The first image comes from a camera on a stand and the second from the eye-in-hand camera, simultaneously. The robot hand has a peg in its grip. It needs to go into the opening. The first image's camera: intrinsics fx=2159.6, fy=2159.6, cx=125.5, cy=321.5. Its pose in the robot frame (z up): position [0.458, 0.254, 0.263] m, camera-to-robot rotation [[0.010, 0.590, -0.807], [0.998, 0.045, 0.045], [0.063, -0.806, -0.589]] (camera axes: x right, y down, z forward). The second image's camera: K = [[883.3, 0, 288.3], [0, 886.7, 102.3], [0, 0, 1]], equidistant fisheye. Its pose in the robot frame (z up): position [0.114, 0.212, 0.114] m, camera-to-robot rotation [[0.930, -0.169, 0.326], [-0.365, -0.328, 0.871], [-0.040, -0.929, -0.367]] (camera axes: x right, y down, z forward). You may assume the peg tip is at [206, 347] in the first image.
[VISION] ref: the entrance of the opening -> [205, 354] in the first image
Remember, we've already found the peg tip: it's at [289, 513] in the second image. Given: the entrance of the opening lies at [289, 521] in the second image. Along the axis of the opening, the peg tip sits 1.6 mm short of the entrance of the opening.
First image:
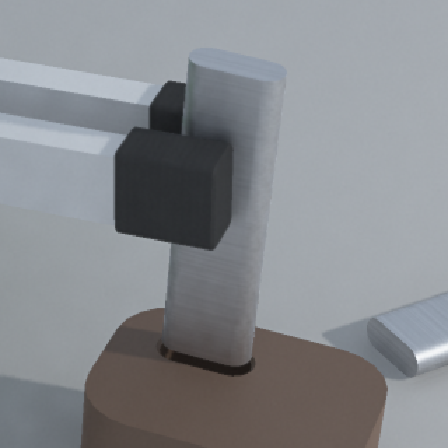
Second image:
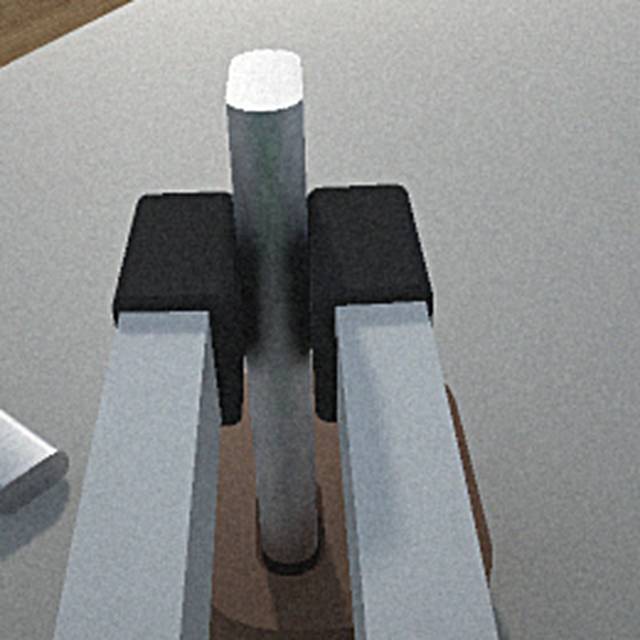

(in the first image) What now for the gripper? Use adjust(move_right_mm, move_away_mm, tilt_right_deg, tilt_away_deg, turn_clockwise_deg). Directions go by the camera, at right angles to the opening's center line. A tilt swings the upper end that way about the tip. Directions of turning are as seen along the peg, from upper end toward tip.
adjust(0.0, 0.0, 0, 0, 0)

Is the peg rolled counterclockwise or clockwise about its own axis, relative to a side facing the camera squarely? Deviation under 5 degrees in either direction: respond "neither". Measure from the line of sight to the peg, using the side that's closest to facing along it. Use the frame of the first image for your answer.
clockwise
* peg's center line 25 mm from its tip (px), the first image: [218, 235]
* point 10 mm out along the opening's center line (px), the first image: [210, 310]
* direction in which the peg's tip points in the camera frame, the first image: [-0.07, 0.80, 0.59]
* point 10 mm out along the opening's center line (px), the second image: [286, 469]
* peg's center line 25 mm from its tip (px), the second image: [280, 366]
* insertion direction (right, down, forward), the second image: [0.04, 0.93, 0.37]
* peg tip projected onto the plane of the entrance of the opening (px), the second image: [289, 521]
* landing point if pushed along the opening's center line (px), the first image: [205, 354]
